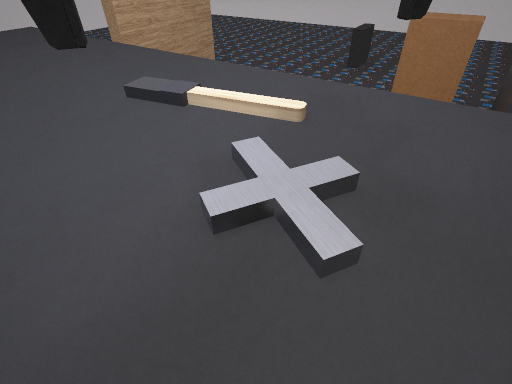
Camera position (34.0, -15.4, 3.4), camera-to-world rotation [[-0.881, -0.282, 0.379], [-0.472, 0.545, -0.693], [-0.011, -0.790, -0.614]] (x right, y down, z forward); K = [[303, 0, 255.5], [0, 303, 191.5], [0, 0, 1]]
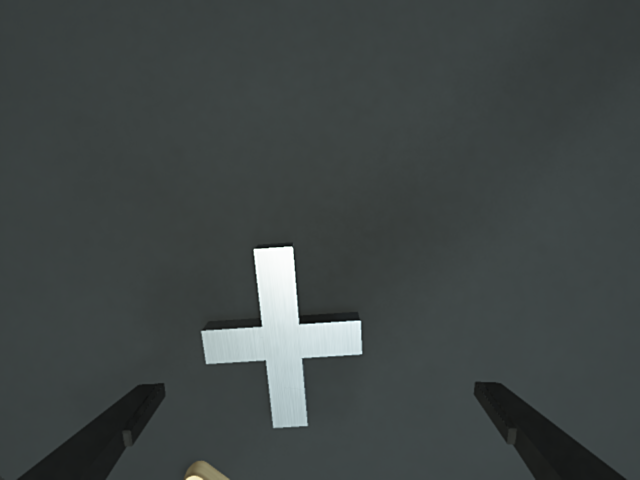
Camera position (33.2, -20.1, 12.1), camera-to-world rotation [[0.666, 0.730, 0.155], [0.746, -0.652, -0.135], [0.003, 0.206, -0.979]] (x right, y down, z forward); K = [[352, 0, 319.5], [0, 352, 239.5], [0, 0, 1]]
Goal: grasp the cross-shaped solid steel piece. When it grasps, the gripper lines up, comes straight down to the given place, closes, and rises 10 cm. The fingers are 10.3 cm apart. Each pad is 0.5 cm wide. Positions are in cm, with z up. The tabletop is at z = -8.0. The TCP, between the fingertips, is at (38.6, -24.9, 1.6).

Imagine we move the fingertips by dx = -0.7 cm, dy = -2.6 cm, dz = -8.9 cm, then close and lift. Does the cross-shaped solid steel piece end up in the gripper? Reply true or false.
true

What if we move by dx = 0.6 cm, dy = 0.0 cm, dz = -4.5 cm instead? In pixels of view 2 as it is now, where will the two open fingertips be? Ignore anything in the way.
(217, 337) and (439, 336)

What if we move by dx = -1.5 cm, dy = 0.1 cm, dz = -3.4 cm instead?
(174, 314) and (418, 313)

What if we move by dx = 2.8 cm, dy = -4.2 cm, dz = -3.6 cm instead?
(181, 435) and (404, 434)

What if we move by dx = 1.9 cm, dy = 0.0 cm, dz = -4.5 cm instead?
(237, 357) and (457, 356)
